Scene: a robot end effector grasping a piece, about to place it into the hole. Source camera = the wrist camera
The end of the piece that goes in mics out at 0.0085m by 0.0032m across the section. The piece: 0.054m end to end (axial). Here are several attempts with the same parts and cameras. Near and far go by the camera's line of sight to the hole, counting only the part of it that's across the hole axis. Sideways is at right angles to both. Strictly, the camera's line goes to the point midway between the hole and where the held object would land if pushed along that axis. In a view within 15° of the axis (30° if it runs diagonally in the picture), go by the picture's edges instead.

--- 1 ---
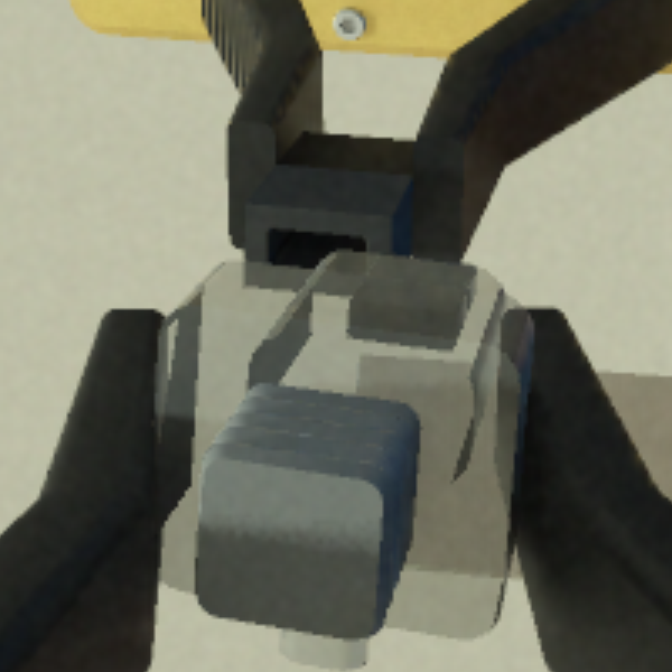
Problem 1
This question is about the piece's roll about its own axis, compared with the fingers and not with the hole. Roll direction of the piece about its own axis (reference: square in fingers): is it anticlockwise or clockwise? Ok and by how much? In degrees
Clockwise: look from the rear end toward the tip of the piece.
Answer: clockwise, 4 degrees
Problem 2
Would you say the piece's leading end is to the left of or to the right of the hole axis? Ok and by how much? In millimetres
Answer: right, 9.4 mm
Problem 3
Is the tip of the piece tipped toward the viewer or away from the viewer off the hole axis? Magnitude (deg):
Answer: away, 4 degrees

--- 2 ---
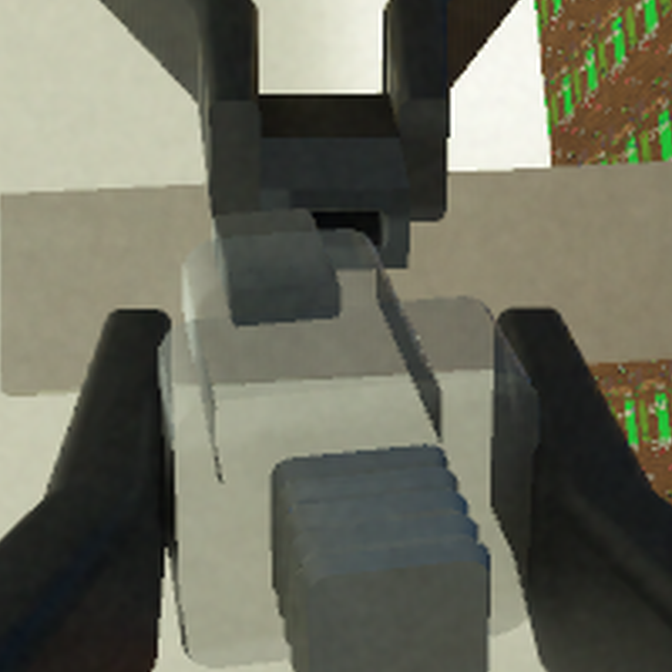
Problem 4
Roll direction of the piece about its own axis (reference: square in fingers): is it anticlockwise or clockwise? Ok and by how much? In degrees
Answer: anticlockwise, 1 degree
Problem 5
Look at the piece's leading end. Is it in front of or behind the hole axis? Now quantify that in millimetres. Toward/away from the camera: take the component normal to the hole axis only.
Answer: in front, 2.5 mm
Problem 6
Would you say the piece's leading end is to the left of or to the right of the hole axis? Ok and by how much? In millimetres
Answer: left, 6.4 mm
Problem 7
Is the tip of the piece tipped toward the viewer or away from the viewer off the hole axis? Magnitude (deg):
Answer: 0 degrees

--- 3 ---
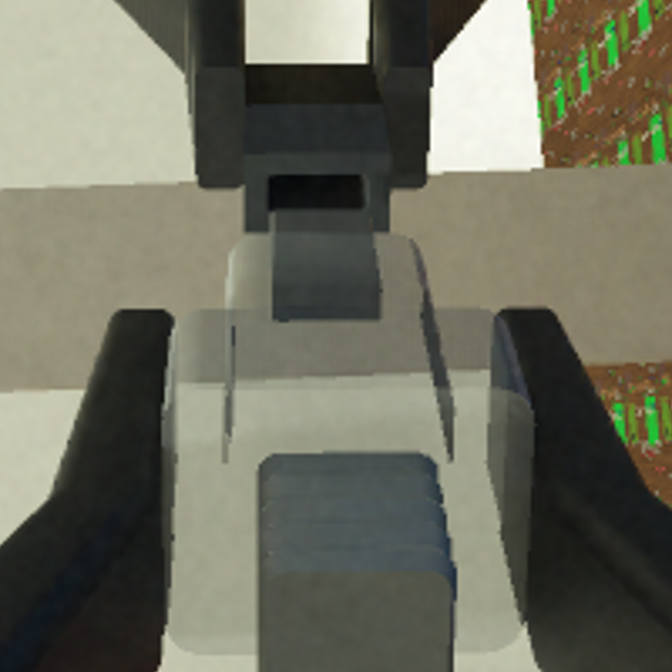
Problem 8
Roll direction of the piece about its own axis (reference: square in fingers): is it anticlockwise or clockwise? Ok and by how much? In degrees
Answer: 0 degrees
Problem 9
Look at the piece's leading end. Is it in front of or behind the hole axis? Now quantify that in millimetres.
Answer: 0.0 mm
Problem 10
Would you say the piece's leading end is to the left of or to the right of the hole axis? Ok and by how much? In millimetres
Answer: 0.0 mm
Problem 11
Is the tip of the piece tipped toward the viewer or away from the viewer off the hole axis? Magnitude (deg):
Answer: 0 degrees

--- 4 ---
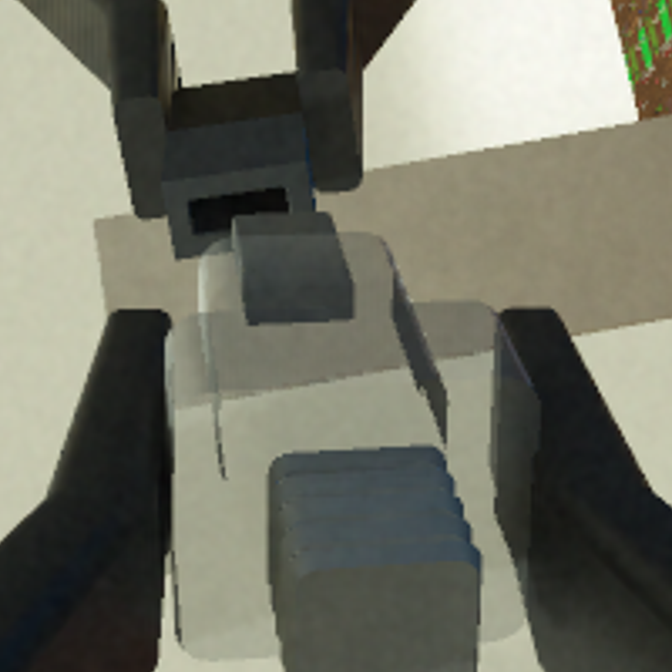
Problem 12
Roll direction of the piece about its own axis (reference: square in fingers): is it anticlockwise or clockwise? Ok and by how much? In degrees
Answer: 0 degrees
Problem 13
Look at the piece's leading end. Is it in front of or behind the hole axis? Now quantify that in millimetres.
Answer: in front, 1.4 mm
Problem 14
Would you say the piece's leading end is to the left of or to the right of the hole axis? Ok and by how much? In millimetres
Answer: right, 3.6 mm
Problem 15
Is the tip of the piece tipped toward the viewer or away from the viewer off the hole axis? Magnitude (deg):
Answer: 0 degrees
